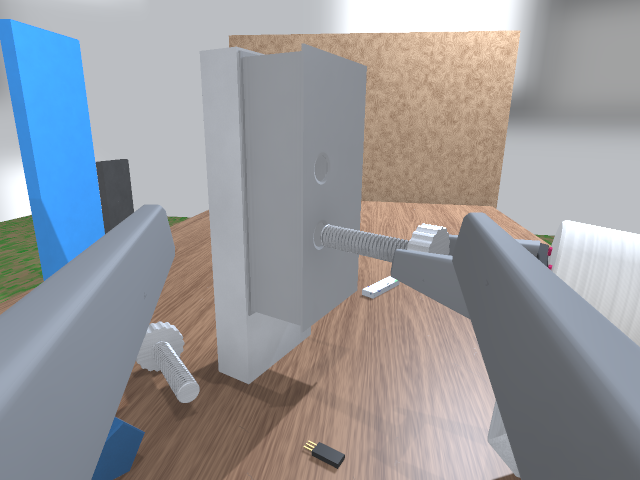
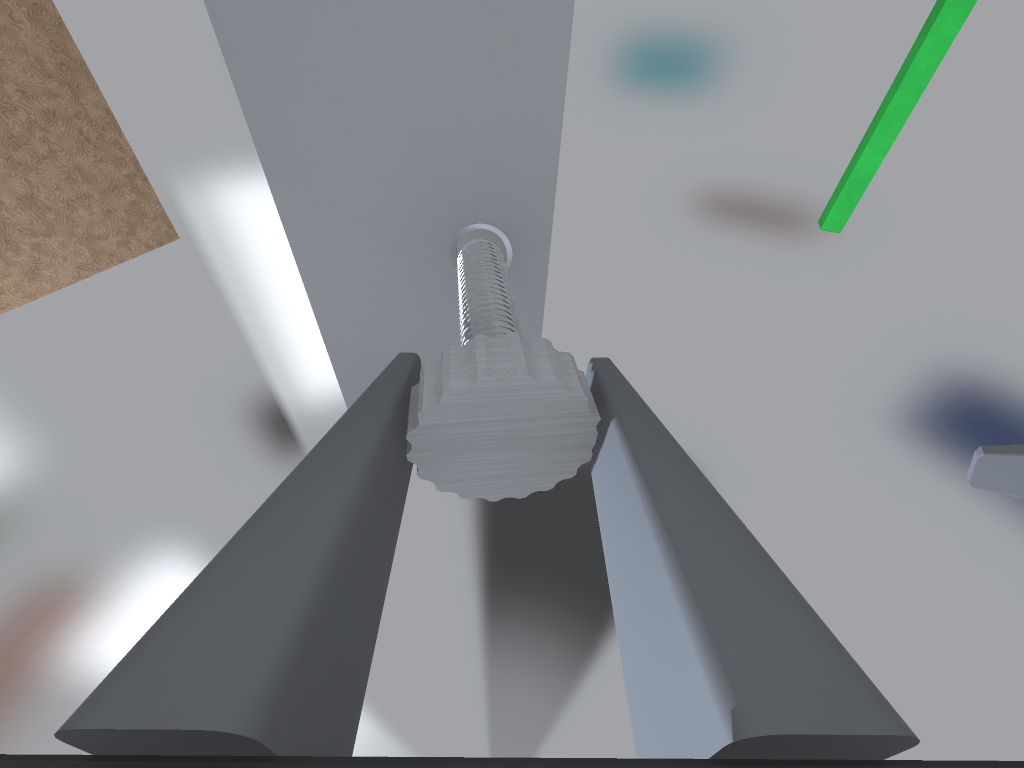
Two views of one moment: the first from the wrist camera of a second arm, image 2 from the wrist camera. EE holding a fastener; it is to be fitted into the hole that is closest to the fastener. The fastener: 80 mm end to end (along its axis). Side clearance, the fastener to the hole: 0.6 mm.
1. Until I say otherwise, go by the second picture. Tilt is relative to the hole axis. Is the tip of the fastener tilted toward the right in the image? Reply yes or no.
no
